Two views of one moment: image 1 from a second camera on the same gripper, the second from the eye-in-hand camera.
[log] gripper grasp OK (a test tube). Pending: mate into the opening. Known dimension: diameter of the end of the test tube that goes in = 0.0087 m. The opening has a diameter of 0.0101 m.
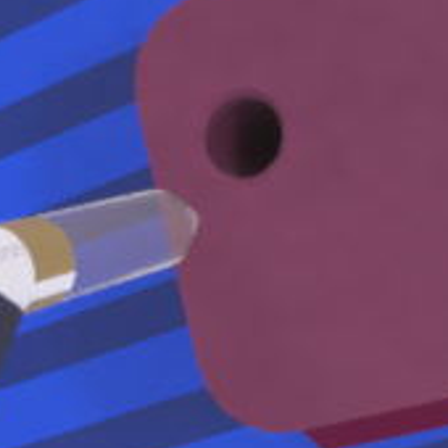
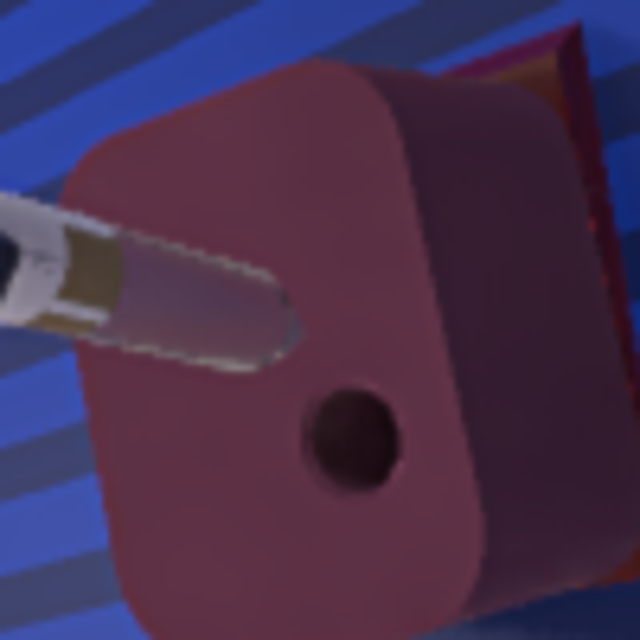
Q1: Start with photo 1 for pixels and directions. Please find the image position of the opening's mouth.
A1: (240, 136)
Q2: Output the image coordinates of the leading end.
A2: (190, 219)
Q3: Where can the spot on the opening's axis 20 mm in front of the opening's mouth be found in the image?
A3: (174, 117)
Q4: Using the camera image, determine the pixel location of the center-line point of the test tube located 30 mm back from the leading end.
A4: (44, 260)
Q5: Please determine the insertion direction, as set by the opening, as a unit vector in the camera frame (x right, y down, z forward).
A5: [0.44, -0.01, 0.90]
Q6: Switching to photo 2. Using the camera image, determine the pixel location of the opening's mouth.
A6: (350, 440)
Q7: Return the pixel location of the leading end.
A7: (294, 332)
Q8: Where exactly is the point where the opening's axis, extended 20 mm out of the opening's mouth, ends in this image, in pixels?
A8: (214, 460)
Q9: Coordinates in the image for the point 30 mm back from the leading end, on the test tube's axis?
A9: (88, 279)
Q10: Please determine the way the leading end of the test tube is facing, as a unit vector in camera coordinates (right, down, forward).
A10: [0.59, 0.17, 0.79]
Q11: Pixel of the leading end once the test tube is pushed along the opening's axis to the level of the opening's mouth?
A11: (366, 327)
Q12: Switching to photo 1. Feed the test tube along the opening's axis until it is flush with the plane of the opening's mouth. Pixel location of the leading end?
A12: (226, 224)
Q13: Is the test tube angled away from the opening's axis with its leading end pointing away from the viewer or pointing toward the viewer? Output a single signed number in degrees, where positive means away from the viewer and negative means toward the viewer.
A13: -3
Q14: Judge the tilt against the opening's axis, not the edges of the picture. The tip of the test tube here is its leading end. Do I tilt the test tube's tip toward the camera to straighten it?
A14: No.
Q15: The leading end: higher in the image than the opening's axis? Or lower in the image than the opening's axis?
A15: lower
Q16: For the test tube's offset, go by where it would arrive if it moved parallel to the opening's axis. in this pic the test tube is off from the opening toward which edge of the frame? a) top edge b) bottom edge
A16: b
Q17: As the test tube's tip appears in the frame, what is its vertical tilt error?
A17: Tip tilted up
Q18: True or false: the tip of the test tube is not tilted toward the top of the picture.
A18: False
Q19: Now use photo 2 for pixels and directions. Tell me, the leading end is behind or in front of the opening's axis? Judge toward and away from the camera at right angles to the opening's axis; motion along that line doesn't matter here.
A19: in front
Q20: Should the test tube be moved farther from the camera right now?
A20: Yes
